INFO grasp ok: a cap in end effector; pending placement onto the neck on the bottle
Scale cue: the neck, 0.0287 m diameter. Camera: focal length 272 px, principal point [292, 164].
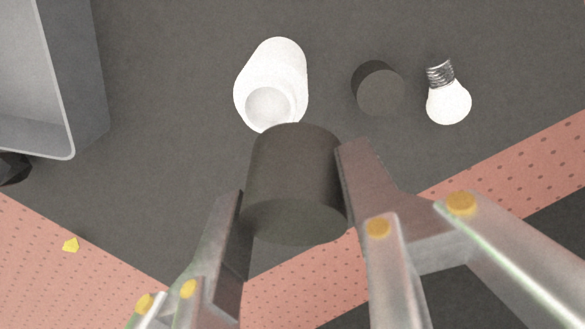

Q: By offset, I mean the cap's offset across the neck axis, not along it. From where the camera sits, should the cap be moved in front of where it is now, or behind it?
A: behind
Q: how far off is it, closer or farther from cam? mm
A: closer, 3.1 mm
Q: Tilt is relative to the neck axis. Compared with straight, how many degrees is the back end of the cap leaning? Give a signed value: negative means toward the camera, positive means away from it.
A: +19.1°
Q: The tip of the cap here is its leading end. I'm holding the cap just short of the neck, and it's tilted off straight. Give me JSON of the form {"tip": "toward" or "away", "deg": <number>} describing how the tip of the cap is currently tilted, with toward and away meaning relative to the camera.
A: {"tip": "toward", "deg": 19.1}
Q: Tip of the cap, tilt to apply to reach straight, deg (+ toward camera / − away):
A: -19.1°
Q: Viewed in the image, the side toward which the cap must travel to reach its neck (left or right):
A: Left
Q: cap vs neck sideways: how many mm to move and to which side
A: 15.3 mm, left
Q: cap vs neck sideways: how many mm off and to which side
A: 15.3 mm, right
